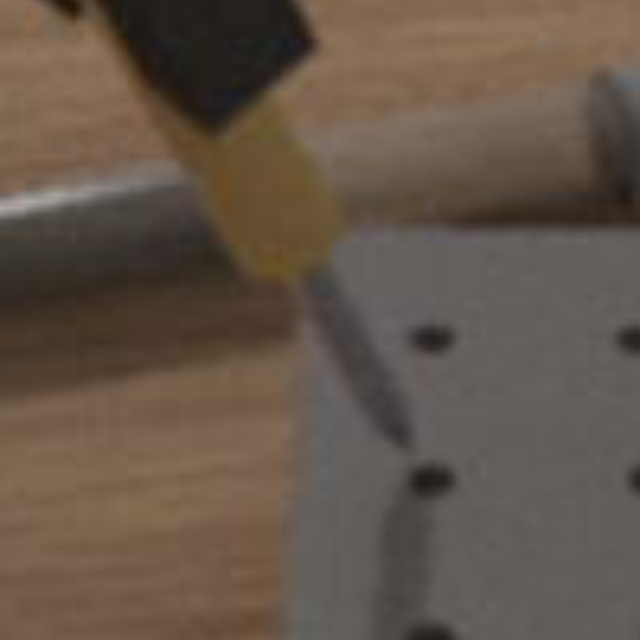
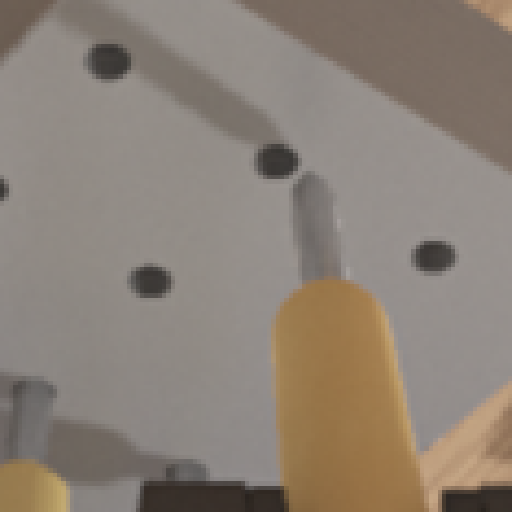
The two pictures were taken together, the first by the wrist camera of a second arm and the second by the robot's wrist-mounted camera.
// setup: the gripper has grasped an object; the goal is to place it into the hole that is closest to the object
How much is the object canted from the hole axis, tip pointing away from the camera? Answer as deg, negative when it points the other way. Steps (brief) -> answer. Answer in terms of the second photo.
If it were straight, the object would be seen about 45° from end-on
It's seen about 21° from end-on
Its back end leans 45 - 21 = 24° nearer to the camera, so its tip points further from the camera
Final answer: 24
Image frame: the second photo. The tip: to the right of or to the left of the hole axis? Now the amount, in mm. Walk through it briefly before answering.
Tip at (308, 172), hole at (275, 162)
Gap along the axis ≈ 1.2 mm
Pushed straight in, it lands at (307, 162)
Its miss has a component of 31.8 px to the right
Scale that way ≈ 10.72 px/mm
Offset = 31.8 / 10.72 = 3.0 mm
Final answer: right, 3.0 mm
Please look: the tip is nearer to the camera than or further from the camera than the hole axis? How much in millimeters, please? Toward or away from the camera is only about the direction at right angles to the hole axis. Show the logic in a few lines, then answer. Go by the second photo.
The second photo: tip at (308, 172), hole at (275, 162)
The first photo: tip at (411, 451), hole at (431, 480)
Let g be the gap along the axis, d the offset away from the second photo's camera, and s the offset to the right in the second photo
s ≈ 3.0 mm
In the second photo it looks 1.0 mm out along the axis: 0.71 g + 0.71 d - 0.01 s = 1.0
In the first photo it looks -1.9 mm across the axis (right is positive): 0.73 d - 0.68 s = -1.9
Solving: g = 1.3 mm, d = 0.2 mm
Final answer: further, 0.2 mm
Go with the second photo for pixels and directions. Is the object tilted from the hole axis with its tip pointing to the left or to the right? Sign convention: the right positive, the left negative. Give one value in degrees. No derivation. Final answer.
-1
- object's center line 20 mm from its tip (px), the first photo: (337, 324)
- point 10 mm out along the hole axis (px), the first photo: (435, 392)
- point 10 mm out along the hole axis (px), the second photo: (278, 247)
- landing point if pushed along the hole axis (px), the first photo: (410, 462)
